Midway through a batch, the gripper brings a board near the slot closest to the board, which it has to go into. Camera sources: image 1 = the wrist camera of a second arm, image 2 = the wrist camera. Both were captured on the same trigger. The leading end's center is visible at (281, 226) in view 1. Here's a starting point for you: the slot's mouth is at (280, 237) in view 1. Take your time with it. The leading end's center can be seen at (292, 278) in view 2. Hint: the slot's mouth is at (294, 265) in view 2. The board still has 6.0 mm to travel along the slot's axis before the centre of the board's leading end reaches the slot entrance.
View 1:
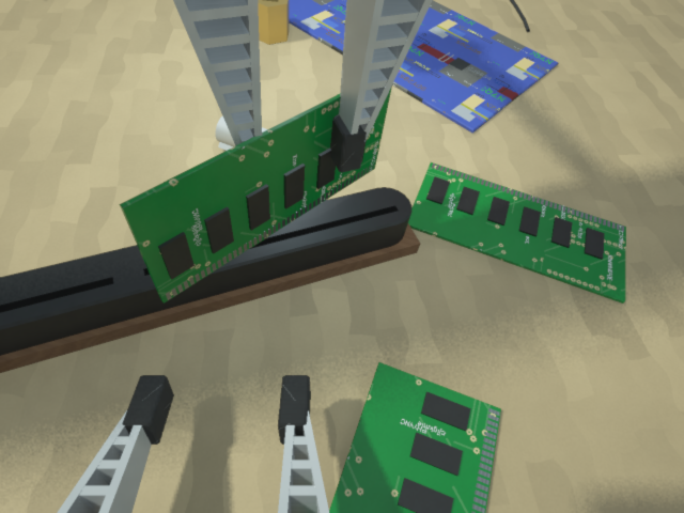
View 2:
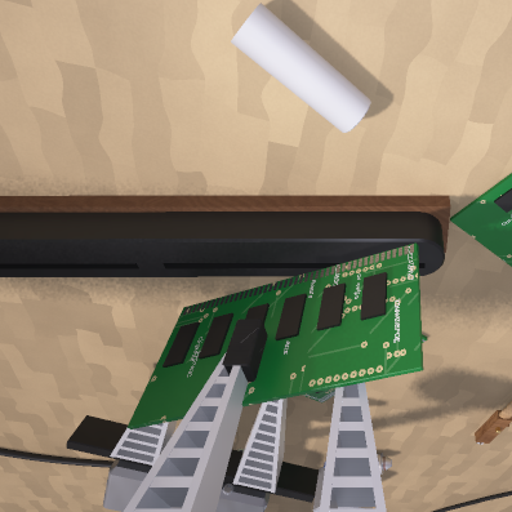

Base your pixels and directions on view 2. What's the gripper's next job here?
Twist the board 22 degrees clockwise, as seen from its tail end. Then slide it straight in.
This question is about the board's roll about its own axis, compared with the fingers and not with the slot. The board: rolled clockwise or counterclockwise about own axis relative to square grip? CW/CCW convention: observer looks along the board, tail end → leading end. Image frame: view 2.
counterclockwise
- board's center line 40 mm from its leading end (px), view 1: (280, 133)
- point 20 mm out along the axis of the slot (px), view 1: (280, 199)
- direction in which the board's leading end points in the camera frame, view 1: [-0.08, 0.59, 0.81]
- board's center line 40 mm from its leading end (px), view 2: (264, 391)
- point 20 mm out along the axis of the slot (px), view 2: (282, 312)
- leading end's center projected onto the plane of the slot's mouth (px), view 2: (296, 265)
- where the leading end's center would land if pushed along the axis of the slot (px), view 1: (281, 236)
